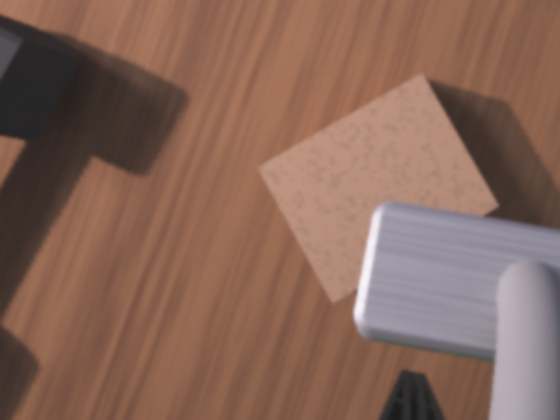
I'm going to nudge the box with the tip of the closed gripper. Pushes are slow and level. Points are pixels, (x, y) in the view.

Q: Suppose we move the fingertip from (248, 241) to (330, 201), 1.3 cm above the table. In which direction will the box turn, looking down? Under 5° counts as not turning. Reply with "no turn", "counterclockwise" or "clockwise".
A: no turn
